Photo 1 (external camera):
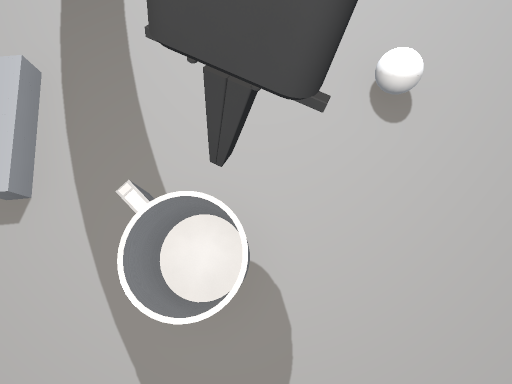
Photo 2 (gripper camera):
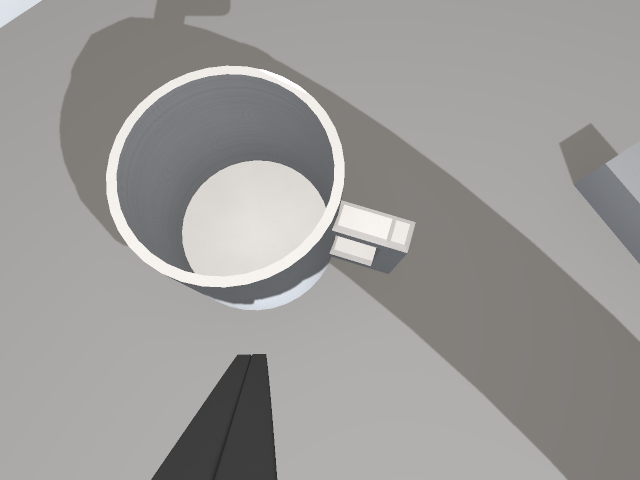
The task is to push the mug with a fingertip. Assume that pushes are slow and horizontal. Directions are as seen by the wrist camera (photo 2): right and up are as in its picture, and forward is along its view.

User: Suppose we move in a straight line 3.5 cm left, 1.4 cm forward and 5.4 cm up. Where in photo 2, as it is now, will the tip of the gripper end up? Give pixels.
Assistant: (159, 207)

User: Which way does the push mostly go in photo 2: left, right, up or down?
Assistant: up

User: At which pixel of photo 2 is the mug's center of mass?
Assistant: (259, 214)

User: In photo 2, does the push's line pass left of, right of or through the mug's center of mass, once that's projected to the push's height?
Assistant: Left of it

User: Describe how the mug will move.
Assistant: It slides, and turns clockwise by about 35° (seen from above).

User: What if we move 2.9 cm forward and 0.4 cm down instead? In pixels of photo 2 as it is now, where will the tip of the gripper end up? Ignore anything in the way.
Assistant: (264, 363)

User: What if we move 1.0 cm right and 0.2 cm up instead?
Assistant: (284, 369)

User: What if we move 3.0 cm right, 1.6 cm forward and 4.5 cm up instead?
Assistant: (346, 233)

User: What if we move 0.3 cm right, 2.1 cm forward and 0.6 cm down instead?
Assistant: (270, 375)
